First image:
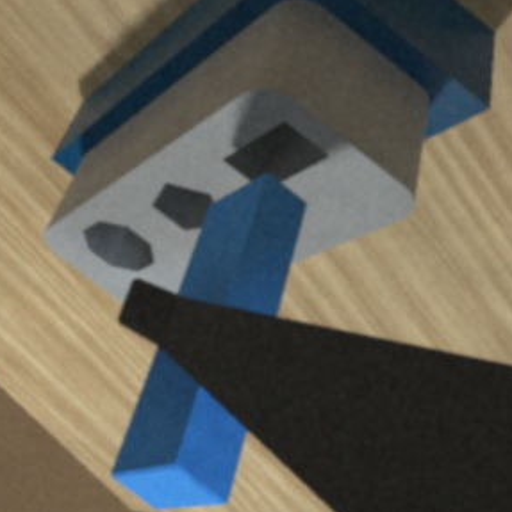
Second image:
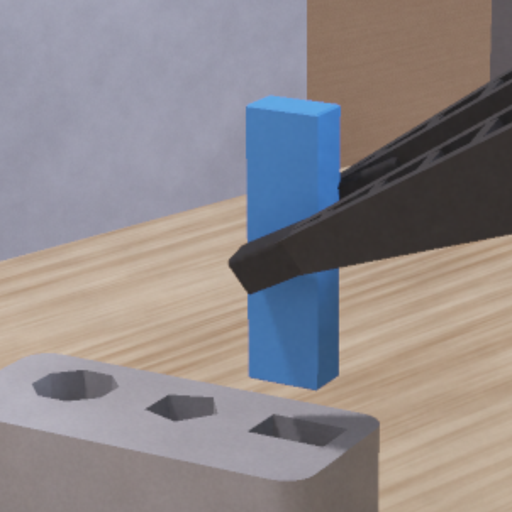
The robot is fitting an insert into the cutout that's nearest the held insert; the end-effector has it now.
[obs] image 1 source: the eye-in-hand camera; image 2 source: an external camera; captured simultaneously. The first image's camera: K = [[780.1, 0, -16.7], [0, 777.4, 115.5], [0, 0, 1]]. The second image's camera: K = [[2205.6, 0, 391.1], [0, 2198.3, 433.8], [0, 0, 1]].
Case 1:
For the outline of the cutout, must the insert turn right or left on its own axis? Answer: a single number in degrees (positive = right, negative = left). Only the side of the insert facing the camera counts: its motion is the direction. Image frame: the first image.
0
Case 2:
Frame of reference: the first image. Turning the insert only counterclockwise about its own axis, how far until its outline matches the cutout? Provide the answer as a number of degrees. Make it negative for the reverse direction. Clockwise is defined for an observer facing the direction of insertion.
0
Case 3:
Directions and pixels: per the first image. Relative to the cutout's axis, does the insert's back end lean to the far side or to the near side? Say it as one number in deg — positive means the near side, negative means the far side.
0
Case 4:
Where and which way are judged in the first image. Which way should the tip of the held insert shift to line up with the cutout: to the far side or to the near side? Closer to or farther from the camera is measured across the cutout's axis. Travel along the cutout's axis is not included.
Near side
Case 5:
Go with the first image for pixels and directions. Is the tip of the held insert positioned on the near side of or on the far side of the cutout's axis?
Far side
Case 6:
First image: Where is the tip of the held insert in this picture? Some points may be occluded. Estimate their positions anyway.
[257, 201]
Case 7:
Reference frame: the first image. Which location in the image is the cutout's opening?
[273, 158]
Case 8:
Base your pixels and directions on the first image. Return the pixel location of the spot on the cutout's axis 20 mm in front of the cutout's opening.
[250, 233]
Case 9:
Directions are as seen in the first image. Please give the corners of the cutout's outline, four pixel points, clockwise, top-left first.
[221, 159], [284, 120], [330, 156], [263, 191]
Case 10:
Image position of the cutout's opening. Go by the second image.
[297, 430]
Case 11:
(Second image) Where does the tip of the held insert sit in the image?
[293, 378]
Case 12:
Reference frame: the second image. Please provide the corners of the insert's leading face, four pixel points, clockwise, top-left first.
[251, 378], [271, 365], [335, 378], [316, 390]
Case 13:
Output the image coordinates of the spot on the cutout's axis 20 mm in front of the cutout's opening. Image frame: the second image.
[297, 340]
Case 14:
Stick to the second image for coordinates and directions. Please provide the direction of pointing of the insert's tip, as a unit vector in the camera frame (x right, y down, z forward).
[-0.01, 0.93, 0.38]
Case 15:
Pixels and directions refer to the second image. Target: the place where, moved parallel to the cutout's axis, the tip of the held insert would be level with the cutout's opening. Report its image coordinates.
[293, 429]
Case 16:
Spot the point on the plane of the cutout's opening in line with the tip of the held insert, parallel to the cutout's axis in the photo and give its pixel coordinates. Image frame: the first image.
[270, 160]
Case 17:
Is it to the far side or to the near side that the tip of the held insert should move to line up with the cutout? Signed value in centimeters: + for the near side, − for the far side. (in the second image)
0.04
